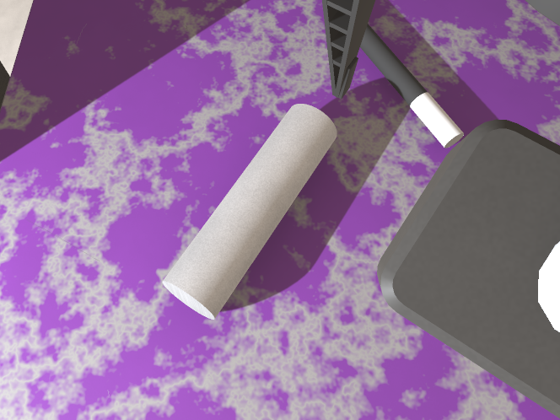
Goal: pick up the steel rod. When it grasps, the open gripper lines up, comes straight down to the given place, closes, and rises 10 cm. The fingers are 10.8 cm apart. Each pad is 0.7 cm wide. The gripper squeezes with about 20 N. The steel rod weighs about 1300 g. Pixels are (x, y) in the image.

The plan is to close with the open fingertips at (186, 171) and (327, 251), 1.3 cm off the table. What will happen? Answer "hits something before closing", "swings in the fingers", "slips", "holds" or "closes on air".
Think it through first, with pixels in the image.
Way in: clear.
The fingers overlap it by 2.5 cm from their tips.
Width at the pads: 3.7 cm
Once gripped, the pads press on it head-on.
Weight: about 1300 g
Center of mass: (255, 204), 0.2 cm horizontally from the middle of where it's gripped
The pads can hold that.
Answer: holds
